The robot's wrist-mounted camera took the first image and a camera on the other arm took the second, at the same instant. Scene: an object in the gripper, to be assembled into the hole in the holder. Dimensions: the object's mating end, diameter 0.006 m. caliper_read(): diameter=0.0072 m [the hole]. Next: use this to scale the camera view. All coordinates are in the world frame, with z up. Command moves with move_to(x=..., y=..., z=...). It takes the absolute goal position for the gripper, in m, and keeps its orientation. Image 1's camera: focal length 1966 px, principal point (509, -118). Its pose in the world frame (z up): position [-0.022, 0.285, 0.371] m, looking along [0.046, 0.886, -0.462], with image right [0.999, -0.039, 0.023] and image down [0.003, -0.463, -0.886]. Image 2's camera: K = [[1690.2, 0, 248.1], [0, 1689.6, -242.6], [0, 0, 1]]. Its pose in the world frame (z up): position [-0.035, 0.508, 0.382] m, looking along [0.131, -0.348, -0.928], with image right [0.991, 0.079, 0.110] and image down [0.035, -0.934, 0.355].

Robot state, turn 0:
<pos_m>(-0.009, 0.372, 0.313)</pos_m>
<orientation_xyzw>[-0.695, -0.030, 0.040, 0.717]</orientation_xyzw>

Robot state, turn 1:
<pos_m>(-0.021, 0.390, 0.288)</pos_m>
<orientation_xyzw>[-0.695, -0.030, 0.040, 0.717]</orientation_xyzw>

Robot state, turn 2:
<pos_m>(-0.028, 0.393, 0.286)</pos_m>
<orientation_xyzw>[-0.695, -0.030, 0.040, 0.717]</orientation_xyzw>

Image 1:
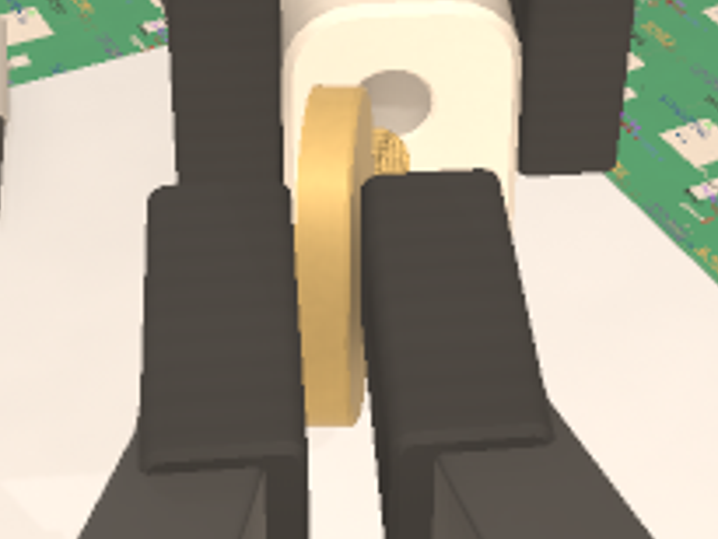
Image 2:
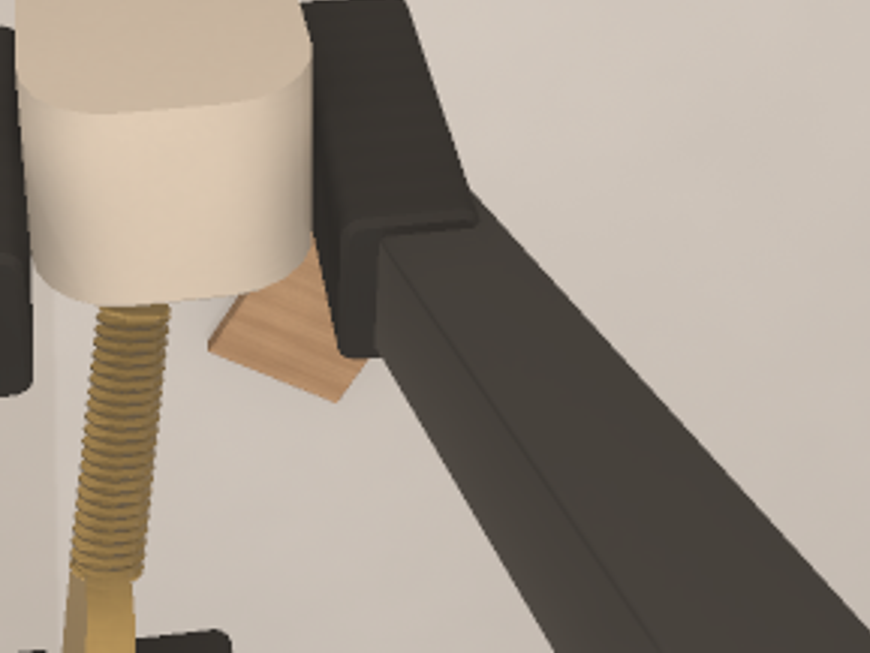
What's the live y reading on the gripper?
0.393 m

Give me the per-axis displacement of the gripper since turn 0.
(-0.019, 0.021, -0.027)
